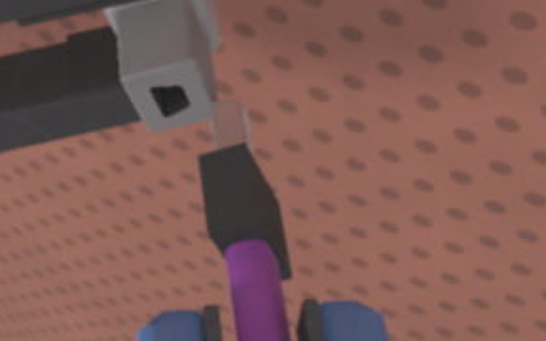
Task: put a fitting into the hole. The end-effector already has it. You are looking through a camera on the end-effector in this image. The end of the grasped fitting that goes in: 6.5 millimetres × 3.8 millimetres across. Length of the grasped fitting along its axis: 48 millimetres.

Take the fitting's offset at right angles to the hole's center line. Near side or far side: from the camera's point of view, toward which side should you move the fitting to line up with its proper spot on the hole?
Near side
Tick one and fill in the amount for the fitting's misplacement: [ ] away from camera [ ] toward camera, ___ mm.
Away from camera, 3.7 mm
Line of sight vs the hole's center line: 52 degrees
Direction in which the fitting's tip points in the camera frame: [-0.08, -0.78, 0.62]
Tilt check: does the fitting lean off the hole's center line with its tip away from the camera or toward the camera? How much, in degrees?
Toward, 1 degree
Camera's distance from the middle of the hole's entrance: 14.1 cm
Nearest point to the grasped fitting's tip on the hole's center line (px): [171, 100]
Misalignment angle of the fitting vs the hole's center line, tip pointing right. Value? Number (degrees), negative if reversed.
0
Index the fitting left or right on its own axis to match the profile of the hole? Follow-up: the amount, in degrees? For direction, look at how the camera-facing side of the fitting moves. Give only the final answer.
Right, 3 degrees
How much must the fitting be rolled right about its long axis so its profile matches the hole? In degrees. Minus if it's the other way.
3
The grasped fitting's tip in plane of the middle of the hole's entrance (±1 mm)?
Yes
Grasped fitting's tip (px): [229, 111]
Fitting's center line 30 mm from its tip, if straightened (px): [261, 324]
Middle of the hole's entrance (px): [171, 99]
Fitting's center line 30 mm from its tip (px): [262, 326]
